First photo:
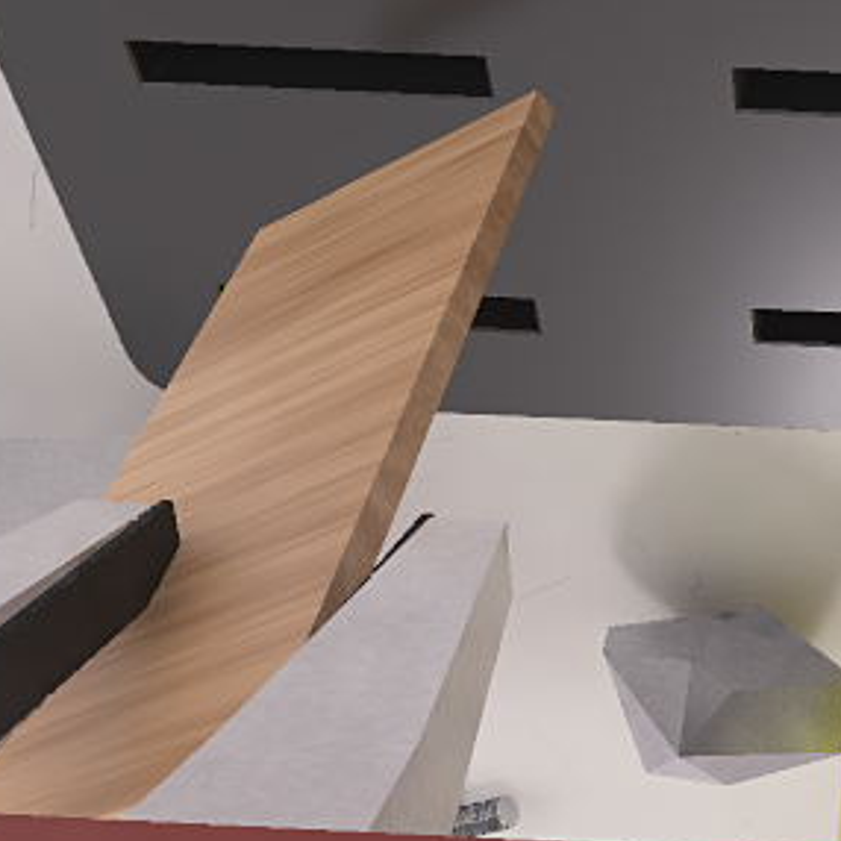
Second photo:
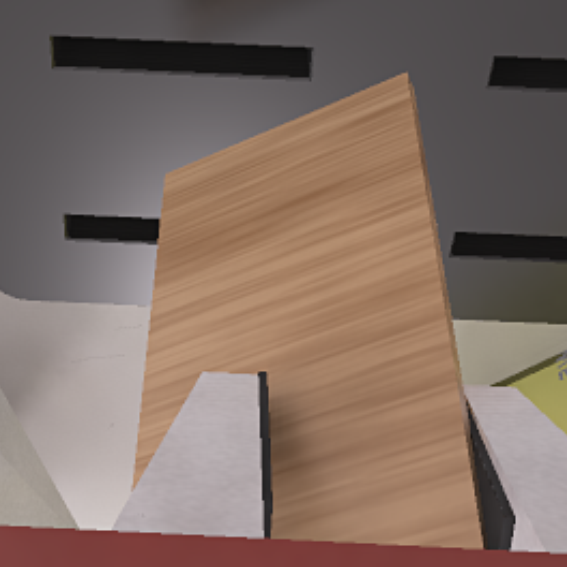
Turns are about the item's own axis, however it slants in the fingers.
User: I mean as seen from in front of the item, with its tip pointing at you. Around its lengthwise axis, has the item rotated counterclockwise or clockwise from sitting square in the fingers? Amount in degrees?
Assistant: 29 degrees clockwise
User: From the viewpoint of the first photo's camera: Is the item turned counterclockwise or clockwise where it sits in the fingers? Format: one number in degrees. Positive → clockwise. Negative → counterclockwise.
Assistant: -29
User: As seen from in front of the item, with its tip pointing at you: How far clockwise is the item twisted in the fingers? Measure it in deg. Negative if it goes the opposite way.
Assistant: 29
